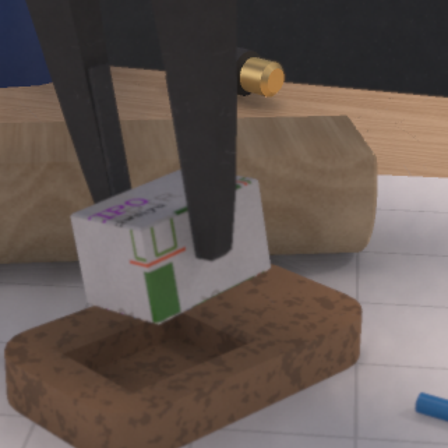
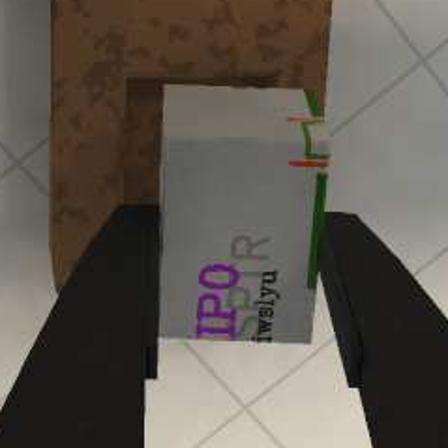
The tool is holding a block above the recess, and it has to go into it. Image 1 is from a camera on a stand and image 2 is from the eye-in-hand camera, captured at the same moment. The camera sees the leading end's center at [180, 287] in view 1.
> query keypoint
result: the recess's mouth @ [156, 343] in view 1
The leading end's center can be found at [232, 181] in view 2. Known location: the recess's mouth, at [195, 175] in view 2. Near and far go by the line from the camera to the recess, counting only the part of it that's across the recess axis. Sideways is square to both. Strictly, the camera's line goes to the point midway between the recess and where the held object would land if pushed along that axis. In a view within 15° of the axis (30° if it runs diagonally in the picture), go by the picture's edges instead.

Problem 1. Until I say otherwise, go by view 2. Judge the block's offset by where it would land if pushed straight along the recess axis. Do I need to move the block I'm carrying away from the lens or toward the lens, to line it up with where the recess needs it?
I need to move it away from the lens.
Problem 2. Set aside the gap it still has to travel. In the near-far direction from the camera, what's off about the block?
It's too near the camera.
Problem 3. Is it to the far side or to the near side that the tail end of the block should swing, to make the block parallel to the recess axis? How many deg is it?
0.2° to the near side
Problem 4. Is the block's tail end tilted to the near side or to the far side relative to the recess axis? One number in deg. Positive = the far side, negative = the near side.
+0.2
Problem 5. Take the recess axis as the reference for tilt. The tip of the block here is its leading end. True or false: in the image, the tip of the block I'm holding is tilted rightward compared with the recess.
True
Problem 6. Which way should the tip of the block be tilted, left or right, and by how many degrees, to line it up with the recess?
Left, 9.8 degrees
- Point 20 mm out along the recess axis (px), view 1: [156, 258]
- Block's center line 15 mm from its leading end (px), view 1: [168, 221]
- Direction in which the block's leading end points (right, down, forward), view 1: [0.16, 0.92, 0.36]
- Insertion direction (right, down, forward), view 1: [-0.01, 0.91, 0.41]
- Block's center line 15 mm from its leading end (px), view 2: [238, 226]
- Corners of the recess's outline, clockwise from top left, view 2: [127, 80], [269, 79], [258, 264], [122, 268]
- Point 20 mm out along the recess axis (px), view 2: [218, 221]
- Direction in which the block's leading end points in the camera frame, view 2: [0.02, -0.34, 0.94]
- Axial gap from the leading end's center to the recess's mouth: 13 mm
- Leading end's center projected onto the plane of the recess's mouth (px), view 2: [215, 153]
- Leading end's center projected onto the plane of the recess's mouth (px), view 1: [179, 343]
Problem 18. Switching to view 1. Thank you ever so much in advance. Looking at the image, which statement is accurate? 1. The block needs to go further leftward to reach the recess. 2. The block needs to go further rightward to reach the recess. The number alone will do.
1
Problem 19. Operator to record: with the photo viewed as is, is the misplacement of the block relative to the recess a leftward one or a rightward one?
Rightward
